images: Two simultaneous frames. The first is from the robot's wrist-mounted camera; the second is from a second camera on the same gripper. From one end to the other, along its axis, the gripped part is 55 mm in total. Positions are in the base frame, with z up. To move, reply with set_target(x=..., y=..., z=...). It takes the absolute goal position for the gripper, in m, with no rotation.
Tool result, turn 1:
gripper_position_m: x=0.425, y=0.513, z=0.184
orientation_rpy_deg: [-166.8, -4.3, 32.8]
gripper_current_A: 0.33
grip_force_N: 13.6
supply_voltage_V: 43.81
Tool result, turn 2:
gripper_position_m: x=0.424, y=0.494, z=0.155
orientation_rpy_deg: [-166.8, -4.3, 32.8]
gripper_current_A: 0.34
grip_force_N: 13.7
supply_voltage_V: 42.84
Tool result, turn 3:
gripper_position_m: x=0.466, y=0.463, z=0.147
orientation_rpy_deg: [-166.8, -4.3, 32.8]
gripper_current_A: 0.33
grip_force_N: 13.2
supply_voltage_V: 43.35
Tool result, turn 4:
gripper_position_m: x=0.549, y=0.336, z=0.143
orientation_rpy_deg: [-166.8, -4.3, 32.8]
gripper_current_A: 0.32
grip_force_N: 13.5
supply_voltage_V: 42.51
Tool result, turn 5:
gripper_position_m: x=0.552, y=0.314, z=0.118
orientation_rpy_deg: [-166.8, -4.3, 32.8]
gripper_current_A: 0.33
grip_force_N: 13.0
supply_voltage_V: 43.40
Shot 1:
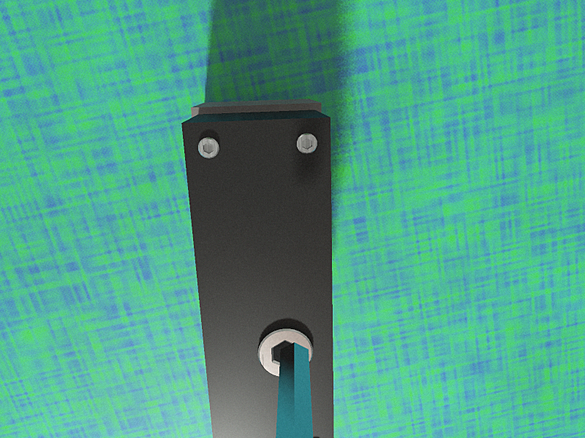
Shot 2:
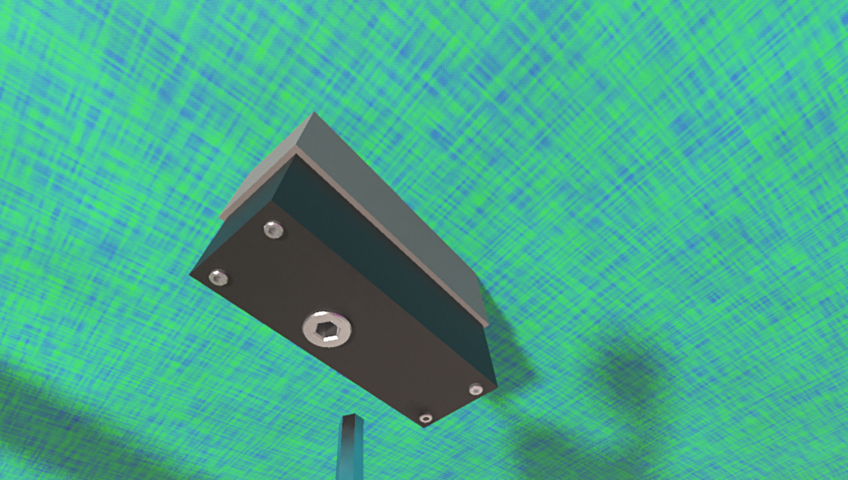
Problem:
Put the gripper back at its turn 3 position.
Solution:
set_target(x=0.466, y=0.463, z=0.147)

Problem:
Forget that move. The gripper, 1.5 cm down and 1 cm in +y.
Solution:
set_target(x=0.552, y=0.324, z=0.103)

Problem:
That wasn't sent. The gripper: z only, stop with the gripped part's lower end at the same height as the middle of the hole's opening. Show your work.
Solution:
Now at x=0.552, y=0.314, z=0.118
Move by x=0.000, y=0.000, z=-0.021
x: 0.552 + 0.000 = 0.552
y: 0.314 + 0.000 = 0.314
z: 0.118 - 0.021 = 0.097
So: set_target(x=0.552, y=0.314, z=0.097)
